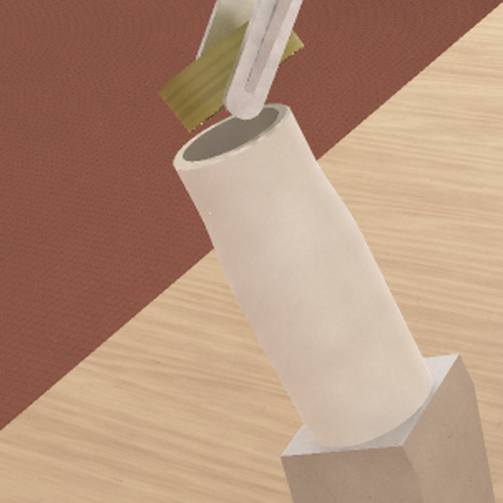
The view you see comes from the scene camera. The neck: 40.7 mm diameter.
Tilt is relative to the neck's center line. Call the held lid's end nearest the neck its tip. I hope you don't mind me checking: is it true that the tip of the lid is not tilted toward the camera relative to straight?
No
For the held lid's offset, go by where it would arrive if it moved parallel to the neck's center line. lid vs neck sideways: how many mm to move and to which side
11.0 mm, left
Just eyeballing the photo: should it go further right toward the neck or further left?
It should go further left.
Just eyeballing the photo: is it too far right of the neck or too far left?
It's too far right.
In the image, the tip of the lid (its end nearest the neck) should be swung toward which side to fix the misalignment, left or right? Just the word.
left
